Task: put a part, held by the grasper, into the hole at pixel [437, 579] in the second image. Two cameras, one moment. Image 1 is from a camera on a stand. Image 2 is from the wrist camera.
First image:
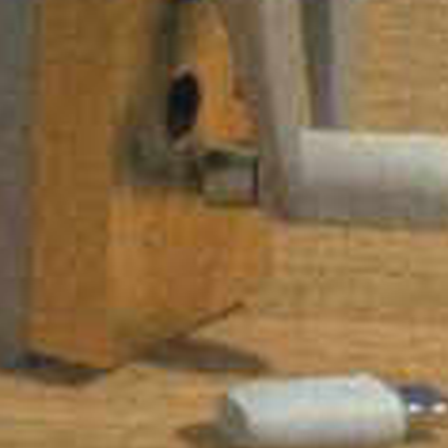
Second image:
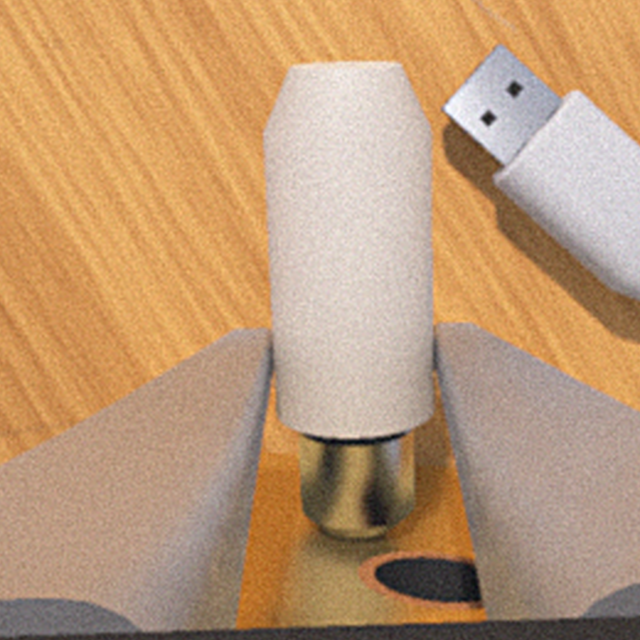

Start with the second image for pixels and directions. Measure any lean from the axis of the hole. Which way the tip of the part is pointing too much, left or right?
It points too much to the right.
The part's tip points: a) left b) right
b
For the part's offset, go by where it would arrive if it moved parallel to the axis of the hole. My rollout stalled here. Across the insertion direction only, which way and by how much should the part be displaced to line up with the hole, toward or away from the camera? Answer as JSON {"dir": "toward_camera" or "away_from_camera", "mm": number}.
{"dir": "toward_camera", "mm": 14.6}
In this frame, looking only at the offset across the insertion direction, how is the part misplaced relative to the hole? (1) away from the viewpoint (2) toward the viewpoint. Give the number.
1
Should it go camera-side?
Yes.
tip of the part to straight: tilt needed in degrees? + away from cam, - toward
-7°
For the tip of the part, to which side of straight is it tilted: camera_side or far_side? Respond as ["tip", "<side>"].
["tip", "far_side"]
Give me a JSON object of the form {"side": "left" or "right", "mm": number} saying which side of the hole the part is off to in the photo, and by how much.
{"side": "left", "mm": 9.5}
